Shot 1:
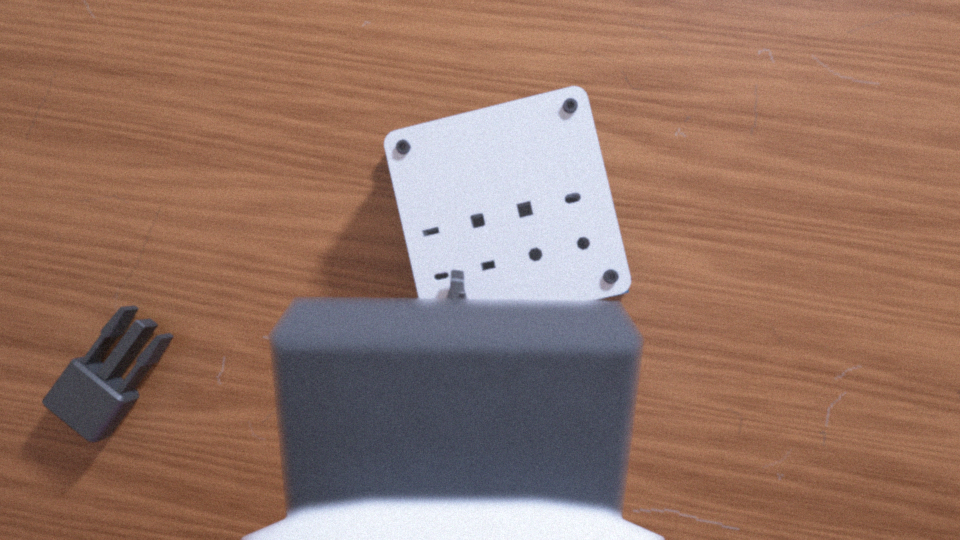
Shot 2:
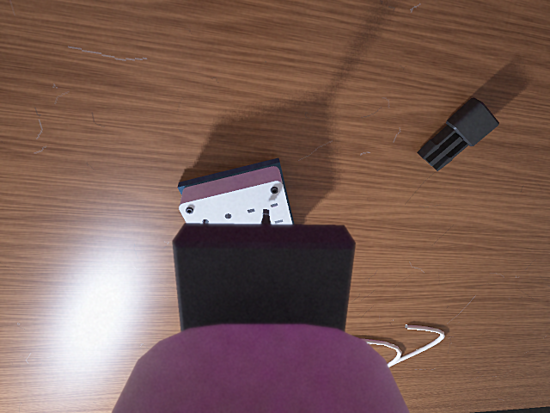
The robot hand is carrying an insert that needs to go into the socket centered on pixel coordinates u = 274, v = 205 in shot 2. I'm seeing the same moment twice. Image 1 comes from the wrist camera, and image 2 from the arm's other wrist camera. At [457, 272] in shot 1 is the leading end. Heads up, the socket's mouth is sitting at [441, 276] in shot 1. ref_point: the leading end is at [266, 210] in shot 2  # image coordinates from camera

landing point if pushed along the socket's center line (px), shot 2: [265, 207]
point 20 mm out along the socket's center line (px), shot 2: [278, 227]

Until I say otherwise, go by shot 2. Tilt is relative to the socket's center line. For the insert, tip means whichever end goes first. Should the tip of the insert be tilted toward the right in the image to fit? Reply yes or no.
no

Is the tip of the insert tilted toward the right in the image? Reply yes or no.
yes
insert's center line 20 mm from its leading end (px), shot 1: [456, 298]
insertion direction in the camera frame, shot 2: [-0.11, -0.62, 0.78]

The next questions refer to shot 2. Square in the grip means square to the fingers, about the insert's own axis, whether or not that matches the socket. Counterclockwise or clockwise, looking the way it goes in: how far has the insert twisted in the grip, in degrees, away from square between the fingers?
clockwise, 7 degrees

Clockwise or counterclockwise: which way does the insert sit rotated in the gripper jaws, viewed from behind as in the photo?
Clockwise
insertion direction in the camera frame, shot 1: [0.06, 0.01, 1.00]

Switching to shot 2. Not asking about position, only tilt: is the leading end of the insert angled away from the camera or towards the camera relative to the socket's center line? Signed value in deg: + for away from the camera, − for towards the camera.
20

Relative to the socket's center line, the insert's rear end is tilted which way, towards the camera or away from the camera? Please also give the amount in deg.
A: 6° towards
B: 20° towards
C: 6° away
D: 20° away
B

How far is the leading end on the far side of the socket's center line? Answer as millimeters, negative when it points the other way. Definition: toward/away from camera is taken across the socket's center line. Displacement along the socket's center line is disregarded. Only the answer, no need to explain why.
0.6
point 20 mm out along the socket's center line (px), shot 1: [431, 276]
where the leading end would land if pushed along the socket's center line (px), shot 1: [458, 272]
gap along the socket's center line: 2.7 mm

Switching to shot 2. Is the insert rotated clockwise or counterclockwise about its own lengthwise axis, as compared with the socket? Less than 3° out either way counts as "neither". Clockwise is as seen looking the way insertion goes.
clockwise

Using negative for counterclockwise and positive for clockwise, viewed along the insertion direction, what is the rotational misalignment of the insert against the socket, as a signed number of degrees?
+22°
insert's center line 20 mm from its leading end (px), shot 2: [266, 223]

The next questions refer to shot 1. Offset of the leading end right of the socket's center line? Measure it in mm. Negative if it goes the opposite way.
5.1
